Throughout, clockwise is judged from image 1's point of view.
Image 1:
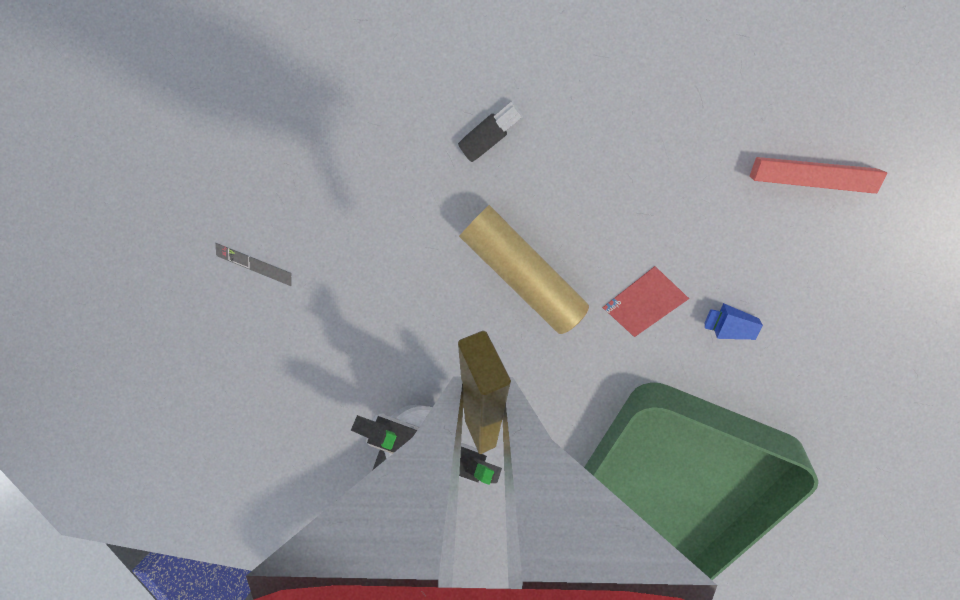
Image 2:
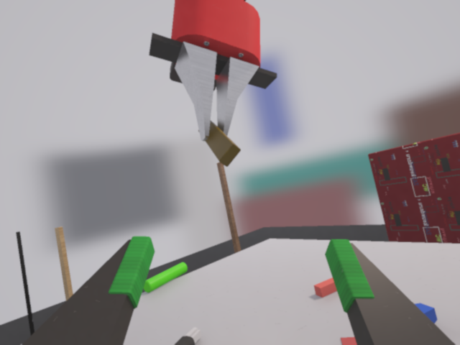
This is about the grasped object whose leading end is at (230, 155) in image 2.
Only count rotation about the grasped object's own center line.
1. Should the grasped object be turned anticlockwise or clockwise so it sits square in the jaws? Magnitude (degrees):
25° clockwise
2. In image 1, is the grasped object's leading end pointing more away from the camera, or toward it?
Away
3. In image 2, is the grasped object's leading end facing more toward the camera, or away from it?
Toward
